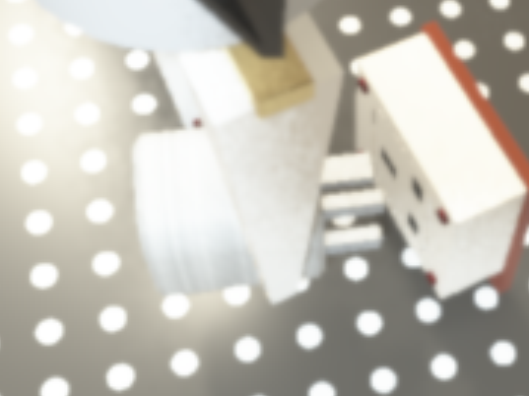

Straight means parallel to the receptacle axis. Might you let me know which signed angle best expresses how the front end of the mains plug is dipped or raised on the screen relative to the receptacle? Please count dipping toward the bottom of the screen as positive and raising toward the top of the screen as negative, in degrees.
+16°

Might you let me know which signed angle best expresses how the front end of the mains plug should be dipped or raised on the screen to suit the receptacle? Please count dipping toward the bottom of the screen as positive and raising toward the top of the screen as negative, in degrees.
-16°

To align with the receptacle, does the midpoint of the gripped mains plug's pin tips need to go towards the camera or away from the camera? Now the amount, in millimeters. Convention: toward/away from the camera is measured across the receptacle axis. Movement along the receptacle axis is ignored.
Hard to tell from this view: probably between 7 mm away and 21 mm away. I'd look again from closer, or from another side.

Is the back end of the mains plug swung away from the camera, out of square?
Yes

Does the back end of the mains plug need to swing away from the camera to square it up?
No

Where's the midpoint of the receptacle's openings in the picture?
(400, 182)

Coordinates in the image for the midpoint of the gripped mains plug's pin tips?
(377, 190)

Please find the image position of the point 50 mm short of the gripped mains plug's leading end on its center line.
(201, 212)

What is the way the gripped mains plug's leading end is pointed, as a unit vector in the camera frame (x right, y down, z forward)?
[0.98, -0.12, 0.15]

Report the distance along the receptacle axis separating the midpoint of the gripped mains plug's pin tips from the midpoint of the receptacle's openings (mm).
10 mm

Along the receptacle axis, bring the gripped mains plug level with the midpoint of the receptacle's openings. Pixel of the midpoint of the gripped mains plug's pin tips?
(407, 176)
